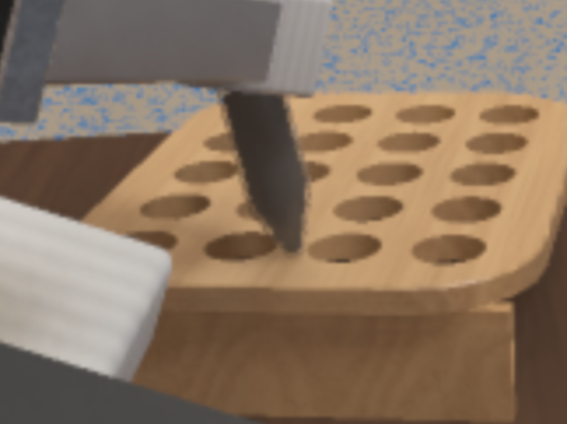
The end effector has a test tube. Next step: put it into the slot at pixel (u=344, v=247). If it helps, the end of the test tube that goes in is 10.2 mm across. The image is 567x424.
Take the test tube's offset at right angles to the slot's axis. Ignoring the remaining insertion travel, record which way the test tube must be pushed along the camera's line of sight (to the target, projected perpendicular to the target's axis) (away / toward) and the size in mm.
Away, 2.2 mm

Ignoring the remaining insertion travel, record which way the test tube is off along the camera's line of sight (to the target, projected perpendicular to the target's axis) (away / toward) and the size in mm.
Toward, 2.2 mm

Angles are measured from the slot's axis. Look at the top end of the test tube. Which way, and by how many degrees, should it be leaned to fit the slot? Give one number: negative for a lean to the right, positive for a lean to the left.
-12°

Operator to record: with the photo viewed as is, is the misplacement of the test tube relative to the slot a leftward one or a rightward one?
Leftward

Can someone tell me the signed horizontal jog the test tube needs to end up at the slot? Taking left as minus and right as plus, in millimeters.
+7.6 mm

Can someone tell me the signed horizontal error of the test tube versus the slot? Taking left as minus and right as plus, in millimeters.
-7.6 mm
